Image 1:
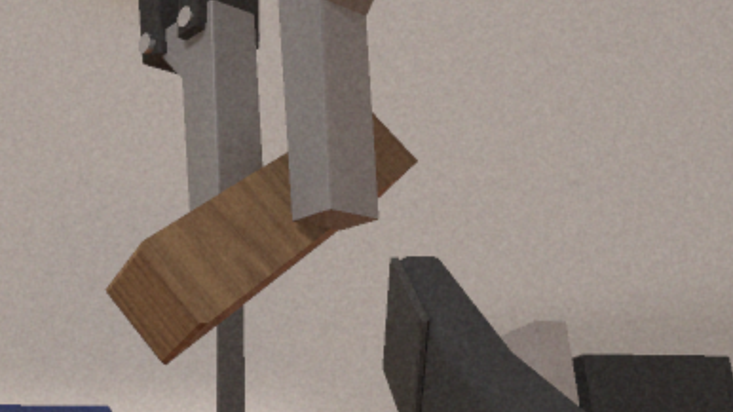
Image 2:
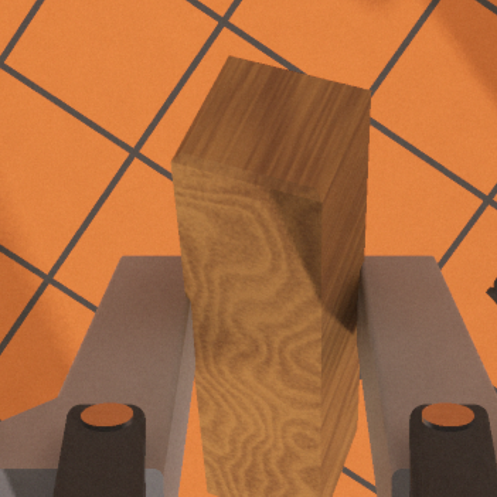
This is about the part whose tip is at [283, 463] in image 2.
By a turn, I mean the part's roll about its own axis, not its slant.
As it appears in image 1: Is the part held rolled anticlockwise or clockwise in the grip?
Anticlockwise
